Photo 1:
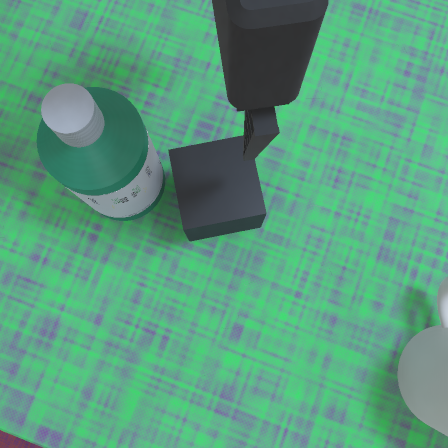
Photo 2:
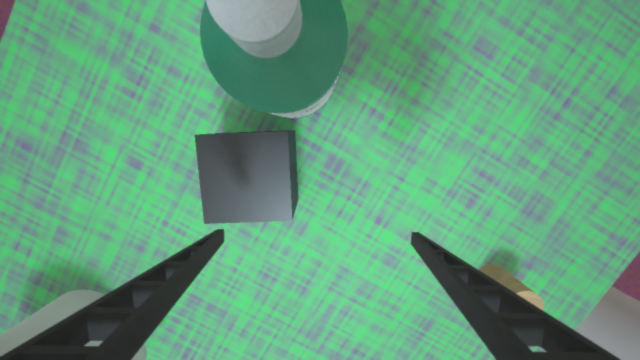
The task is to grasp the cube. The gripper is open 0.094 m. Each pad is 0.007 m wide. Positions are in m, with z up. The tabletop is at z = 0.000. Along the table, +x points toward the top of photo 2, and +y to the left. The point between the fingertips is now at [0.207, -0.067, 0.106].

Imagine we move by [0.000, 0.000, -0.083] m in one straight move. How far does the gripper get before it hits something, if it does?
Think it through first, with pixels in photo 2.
Path of the gripper's tip: [317, 236] to [318, 197]
Height above the table: 0.106 m to 0.024 m
After 0.049 m, a finger hits the cube at [247, 204].
Answer: About 0.049 m
